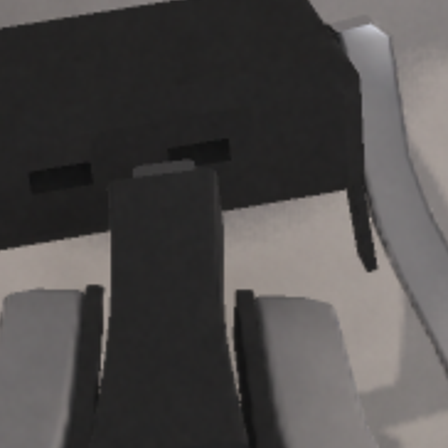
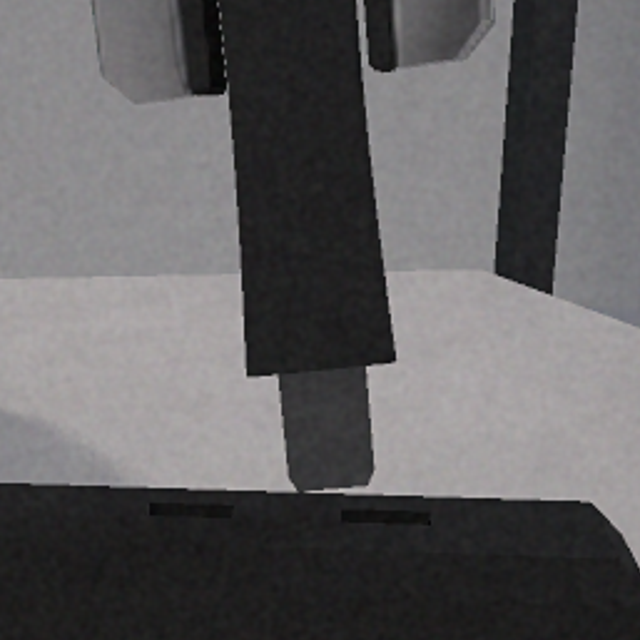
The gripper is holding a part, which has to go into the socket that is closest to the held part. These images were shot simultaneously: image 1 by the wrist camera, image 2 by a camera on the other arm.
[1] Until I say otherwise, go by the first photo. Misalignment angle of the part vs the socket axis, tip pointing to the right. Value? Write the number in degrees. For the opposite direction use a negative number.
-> 6
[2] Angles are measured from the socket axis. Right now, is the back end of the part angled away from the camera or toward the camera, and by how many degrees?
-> Toward the camera, 7 degrees
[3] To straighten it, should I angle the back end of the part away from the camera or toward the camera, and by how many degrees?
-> Away from the camera, 7 degrees
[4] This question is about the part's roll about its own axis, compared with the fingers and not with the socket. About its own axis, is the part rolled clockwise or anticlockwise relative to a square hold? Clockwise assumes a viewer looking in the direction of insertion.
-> anticlockwise
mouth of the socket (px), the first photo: [199, 154]
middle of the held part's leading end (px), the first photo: [165, 171]
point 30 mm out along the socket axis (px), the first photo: [260, 322]
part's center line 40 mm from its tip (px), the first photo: [170, 390]
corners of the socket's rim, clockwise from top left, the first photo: [167, 148], [228, 138], [231, 160], [170, 170]
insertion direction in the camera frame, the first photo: [-0.14, -0.43, 0.89]
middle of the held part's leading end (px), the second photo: [332, 485]
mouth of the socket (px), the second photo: [385, 516]
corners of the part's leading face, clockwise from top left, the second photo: [299, 485], [367, 479], [367, 486], [298, 492]
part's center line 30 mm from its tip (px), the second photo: [293, 54]
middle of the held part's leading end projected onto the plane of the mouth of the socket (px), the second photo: [331, 514]
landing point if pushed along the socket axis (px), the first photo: [162, 160]
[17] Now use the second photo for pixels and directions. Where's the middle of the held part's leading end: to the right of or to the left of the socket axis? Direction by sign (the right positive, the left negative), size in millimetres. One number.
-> -4
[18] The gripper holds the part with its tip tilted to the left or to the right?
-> The tip is tilted to the right.
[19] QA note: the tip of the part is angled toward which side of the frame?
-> Right
